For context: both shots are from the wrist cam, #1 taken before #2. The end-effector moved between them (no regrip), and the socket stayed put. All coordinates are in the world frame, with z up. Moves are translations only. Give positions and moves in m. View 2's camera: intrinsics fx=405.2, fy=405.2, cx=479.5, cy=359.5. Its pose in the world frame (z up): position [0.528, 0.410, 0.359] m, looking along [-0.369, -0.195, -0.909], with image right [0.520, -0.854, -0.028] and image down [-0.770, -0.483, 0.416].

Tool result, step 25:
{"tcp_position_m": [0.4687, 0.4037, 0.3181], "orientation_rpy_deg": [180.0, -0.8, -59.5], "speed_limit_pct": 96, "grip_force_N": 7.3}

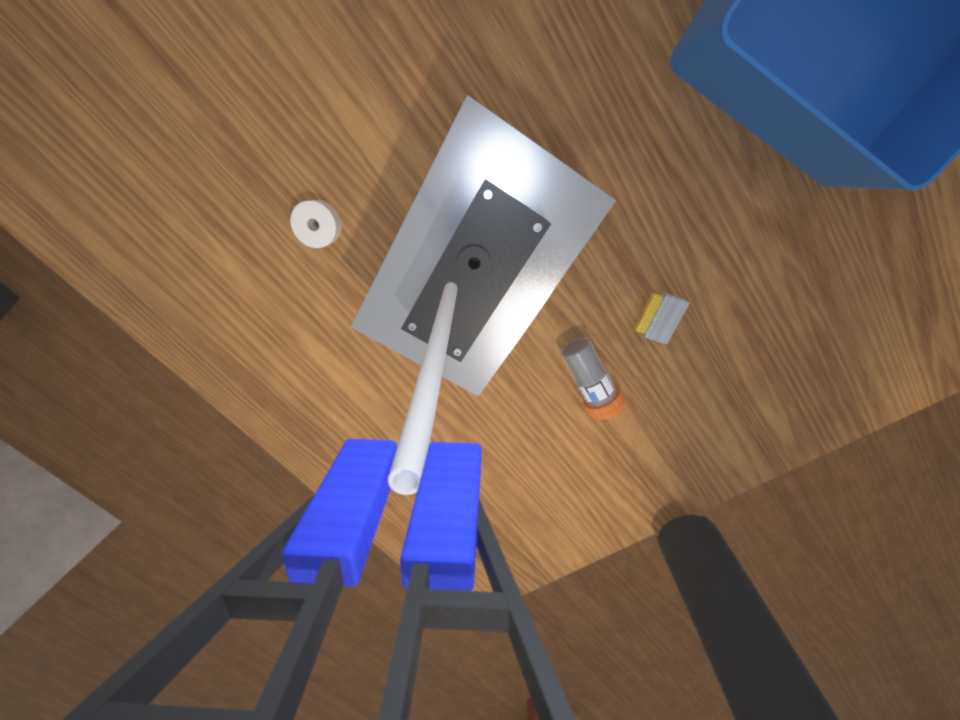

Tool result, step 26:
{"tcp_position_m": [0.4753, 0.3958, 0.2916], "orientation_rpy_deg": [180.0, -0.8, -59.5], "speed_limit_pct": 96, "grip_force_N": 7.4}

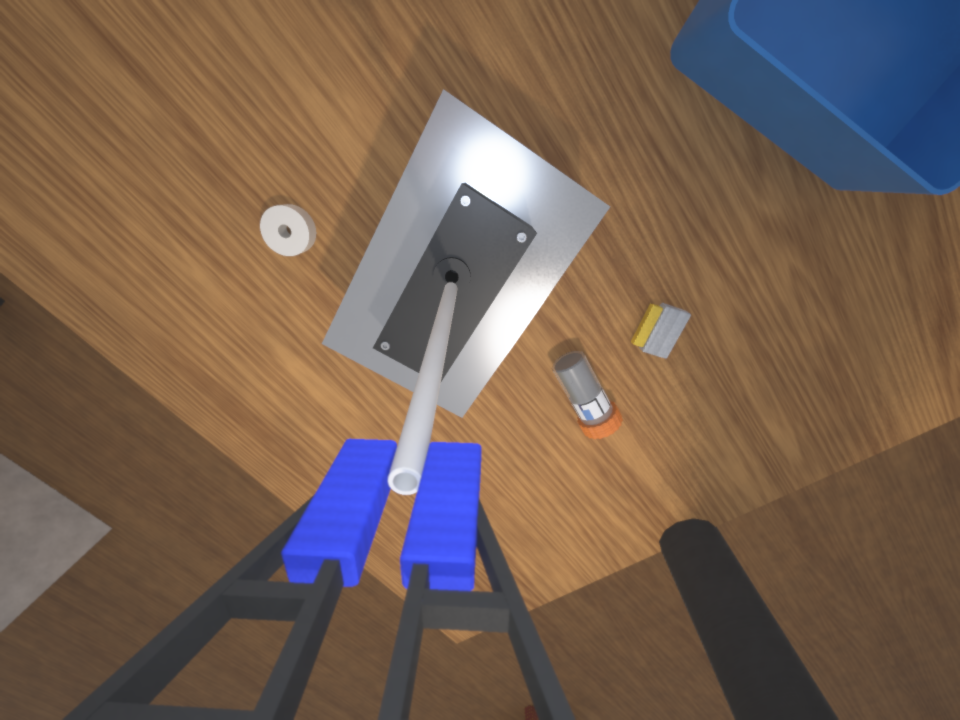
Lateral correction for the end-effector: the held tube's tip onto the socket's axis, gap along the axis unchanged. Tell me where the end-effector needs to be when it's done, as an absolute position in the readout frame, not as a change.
[0.4784, 0.3980, 0.2916]
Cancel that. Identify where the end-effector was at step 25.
[0.4687, 0.4037, 0.3181]
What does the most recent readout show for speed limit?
96%
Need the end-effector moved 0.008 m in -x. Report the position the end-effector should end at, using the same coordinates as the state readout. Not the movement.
[0.4673, 0.3958, 0.2916]
